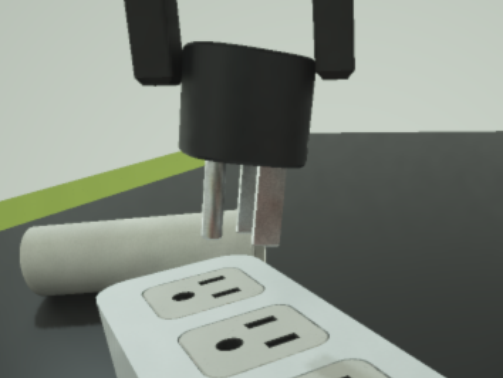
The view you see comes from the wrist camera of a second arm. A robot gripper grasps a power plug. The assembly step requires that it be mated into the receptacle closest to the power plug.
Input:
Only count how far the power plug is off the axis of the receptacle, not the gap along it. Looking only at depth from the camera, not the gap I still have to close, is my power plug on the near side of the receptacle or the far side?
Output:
It's on the far side.
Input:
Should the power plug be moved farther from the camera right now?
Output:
No
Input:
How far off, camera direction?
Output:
4.8 mm too far from the camera.
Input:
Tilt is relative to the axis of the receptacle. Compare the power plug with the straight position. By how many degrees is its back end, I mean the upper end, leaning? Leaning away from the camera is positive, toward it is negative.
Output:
+4°
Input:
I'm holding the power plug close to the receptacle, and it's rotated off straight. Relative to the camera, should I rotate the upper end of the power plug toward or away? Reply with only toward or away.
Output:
toward
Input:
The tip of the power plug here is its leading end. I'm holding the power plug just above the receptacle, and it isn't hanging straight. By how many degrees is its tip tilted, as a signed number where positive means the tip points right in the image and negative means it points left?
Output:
-13°
